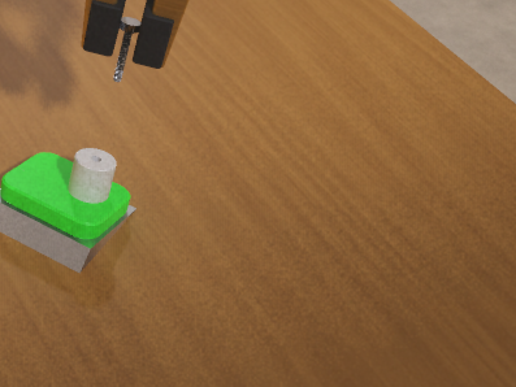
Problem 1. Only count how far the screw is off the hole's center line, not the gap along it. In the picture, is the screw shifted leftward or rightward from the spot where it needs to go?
It's shifted rightward.
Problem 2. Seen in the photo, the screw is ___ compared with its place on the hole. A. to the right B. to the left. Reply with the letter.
A
